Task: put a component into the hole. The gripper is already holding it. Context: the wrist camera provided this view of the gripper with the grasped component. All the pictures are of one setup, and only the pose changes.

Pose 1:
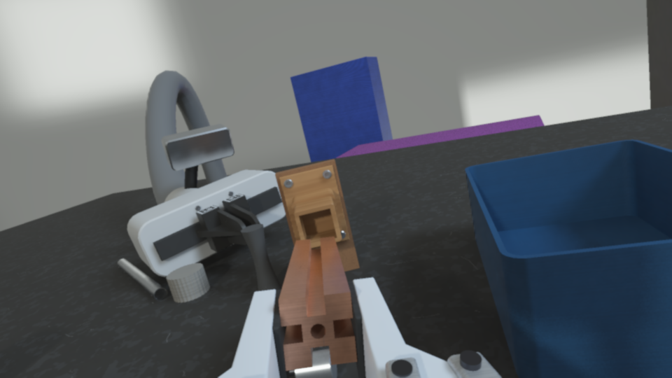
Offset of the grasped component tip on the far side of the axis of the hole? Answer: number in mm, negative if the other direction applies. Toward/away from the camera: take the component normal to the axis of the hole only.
0
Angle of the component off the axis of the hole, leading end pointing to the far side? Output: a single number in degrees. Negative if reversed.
+10

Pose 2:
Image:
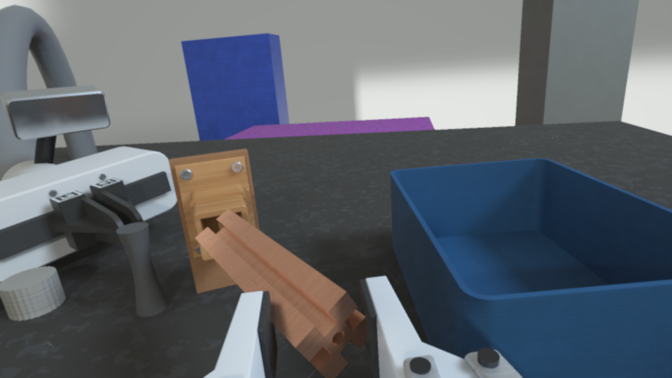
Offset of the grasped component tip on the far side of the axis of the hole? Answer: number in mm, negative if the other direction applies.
-5
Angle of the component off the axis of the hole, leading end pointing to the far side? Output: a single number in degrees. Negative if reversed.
0

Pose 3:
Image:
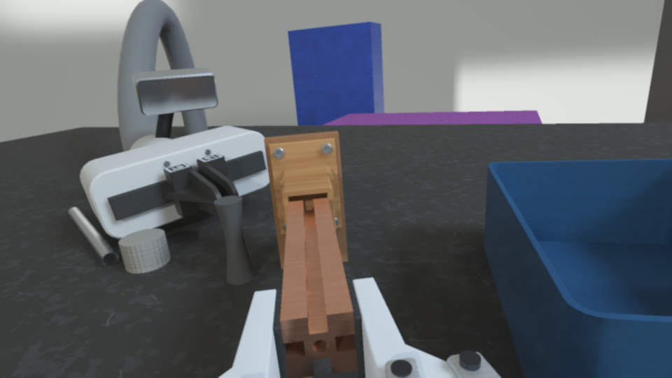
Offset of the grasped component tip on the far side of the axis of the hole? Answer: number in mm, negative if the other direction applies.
0
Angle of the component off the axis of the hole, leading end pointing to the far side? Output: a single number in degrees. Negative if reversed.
0

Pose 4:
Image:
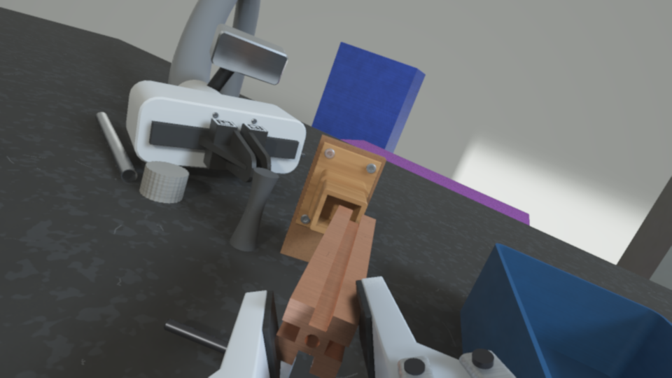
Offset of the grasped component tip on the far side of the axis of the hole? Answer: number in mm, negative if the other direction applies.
-1
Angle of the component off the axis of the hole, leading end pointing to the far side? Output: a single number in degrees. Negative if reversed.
+4

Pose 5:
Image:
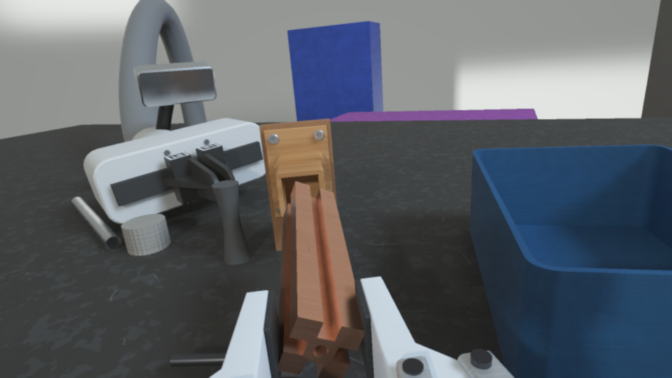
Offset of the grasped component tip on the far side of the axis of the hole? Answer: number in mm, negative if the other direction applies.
-2
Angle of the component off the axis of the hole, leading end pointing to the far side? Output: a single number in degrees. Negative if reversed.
-6

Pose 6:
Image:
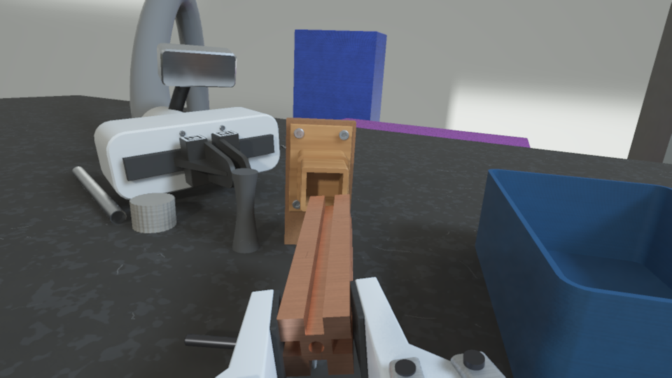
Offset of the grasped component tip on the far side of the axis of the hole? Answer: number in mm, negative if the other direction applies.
+5
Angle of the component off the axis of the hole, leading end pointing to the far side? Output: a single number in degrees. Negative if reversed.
0

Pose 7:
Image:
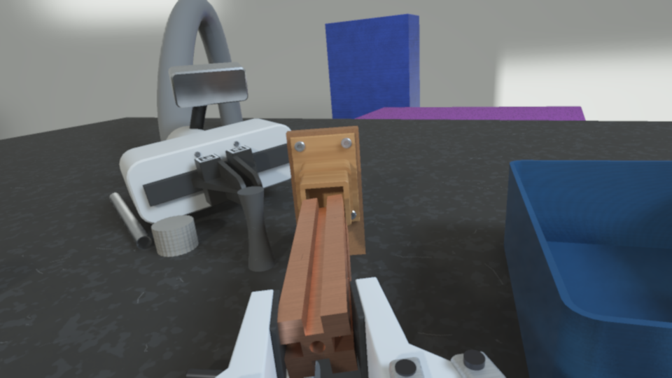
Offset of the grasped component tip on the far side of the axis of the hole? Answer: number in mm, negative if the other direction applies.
0
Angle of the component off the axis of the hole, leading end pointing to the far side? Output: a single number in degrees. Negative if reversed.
0

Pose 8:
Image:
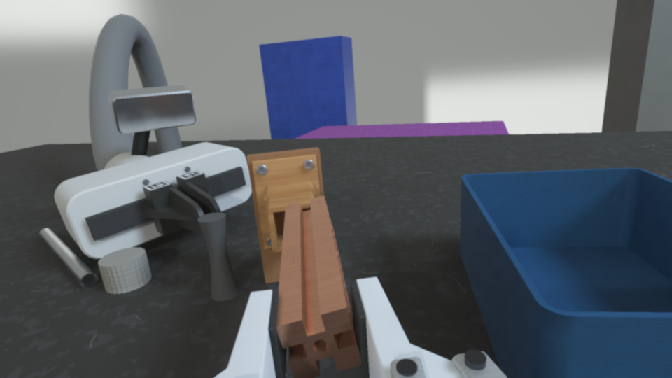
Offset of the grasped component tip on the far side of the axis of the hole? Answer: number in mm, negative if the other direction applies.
-8
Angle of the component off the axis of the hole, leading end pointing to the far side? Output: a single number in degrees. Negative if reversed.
-1
